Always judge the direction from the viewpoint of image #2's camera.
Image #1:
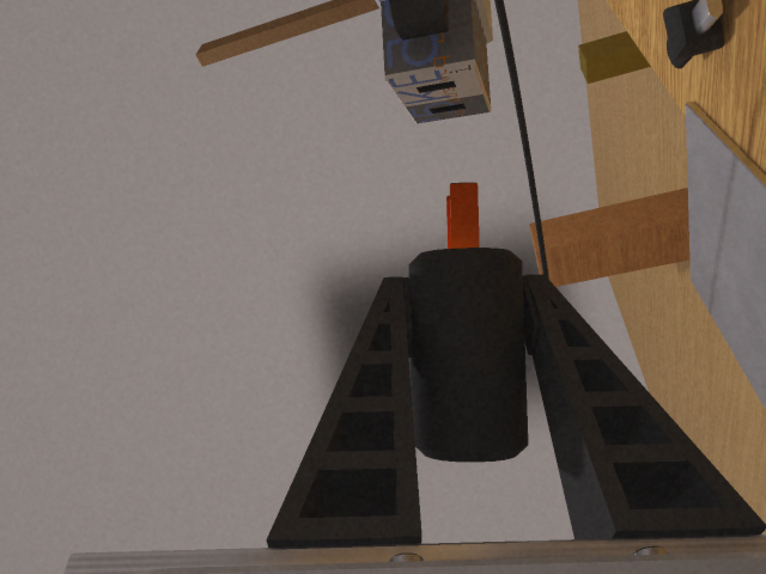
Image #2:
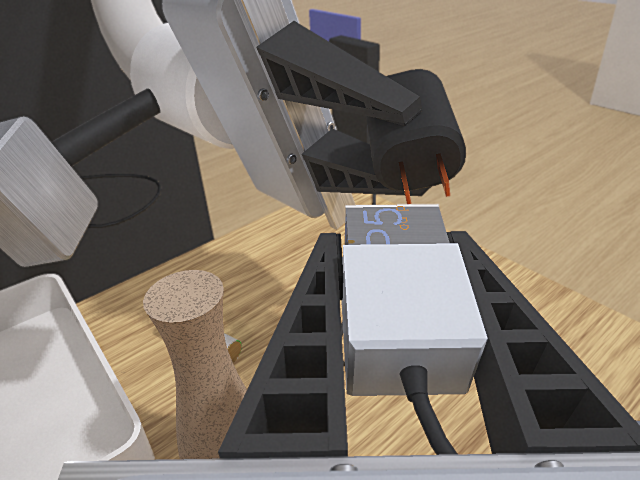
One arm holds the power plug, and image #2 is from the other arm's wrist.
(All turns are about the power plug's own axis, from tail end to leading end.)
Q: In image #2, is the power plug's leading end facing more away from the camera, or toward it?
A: Toward
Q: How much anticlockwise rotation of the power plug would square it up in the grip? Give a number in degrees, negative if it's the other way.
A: 3
